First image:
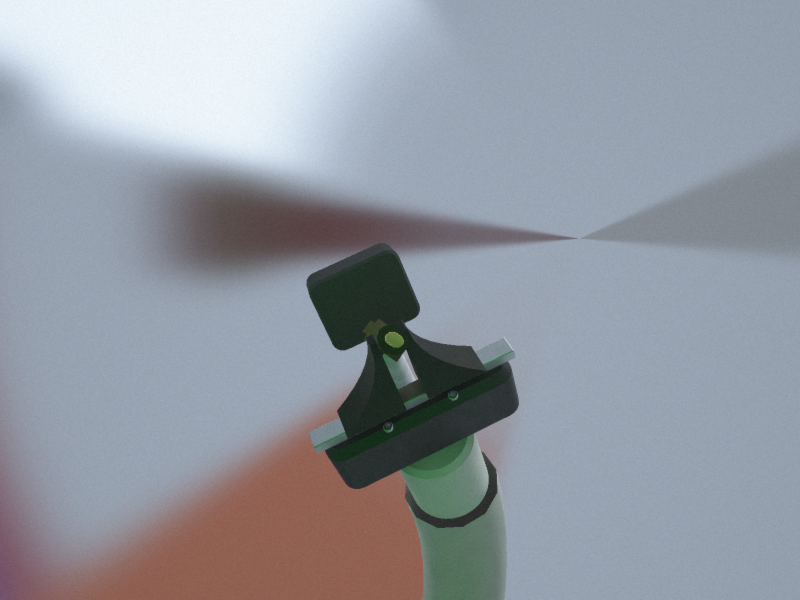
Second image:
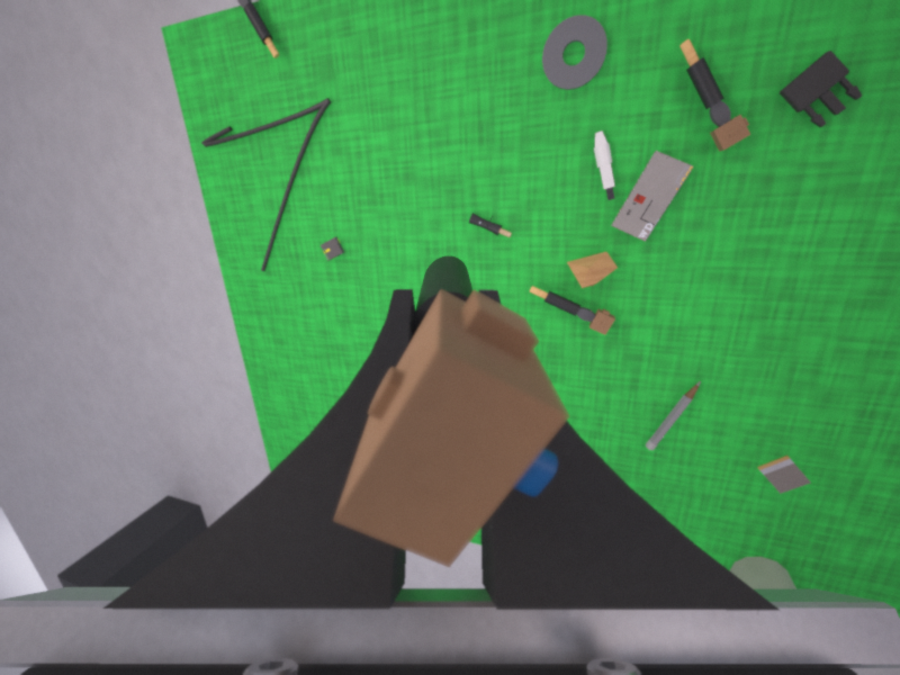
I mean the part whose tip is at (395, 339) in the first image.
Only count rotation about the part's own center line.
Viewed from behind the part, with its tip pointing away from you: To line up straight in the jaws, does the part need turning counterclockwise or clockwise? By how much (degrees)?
29.0° counterclockwise

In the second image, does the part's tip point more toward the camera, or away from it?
away
